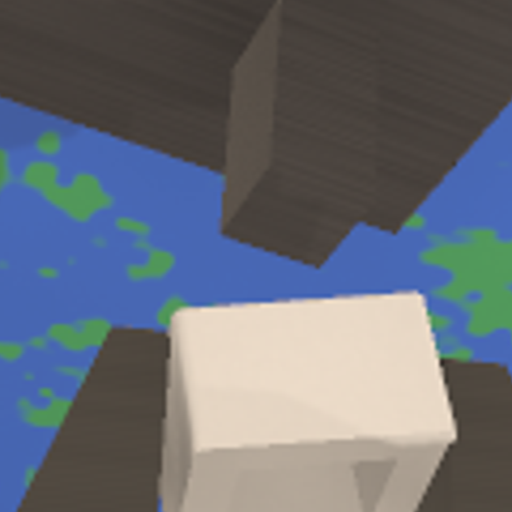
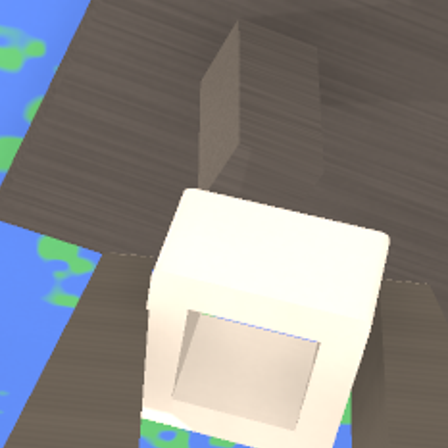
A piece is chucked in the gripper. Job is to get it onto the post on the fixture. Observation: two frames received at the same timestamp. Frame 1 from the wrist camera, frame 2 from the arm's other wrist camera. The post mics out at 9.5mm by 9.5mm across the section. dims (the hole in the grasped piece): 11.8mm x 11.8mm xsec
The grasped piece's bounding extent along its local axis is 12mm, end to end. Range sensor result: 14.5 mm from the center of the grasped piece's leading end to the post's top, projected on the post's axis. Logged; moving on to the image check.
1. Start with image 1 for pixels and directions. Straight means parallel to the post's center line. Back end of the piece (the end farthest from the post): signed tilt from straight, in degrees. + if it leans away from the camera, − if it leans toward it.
6°

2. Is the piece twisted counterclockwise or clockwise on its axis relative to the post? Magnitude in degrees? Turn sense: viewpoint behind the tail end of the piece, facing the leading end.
18 degrees counterclockwise

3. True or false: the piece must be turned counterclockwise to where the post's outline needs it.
False

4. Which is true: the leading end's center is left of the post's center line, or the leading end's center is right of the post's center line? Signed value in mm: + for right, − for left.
-0.6

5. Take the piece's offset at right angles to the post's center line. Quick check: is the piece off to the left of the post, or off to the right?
It's off to the left.

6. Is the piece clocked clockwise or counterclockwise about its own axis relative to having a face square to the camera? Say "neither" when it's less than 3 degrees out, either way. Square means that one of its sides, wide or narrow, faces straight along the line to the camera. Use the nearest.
Clockwise

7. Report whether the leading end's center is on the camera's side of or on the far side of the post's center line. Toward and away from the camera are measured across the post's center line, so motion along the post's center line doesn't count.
Far side

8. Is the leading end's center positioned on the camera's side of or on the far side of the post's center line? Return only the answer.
Far side
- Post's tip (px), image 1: (295, 218)
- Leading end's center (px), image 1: (279, 365)
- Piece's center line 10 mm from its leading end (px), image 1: (300, 475)
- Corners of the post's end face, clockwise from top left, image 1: (269, 164), (375, 201), (319, 269), (219, 235)
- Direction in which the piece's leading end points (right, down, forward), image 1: [-0.09, -0.89, 0.45]
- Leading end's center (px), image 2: (268, 284)
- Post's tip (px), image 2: (259, 189)
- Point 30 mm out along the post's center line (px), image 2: (263, 420)
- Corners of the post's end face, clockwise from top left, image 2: (239, 143), (324, 172), (279, 233), (197, 205)
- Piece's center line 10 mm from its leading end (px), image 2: (248, 355)
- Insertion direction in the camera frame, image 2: [0.10, -0.79, 0.60]
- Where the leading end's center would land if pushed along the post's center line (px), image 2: (266, 180)
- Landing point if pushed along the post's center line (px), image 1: (287, 228)
